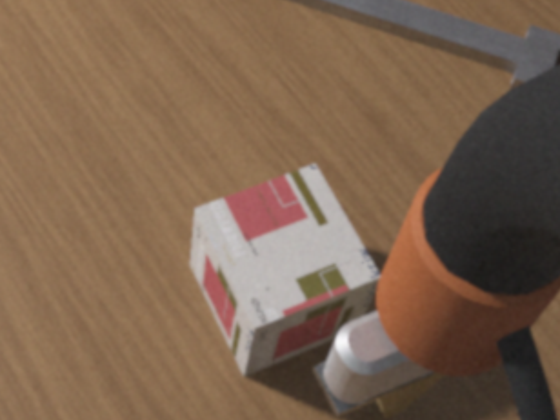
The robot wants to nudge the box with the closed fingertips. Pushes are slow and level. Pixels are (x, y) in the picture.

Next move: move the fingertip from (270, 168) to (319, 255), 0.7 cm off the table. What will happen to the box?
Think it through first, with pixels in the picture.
In the picture, it goes mostly down.
The center of mass is at (279, 270). Projected to the push's height, it's at (274, 291).
The push's line passes right of the center of mass.
Pushing down, right of the center of mass, turns it clockwise.
Answer: It slides, and turns clockwise by about 15° (seen from above).
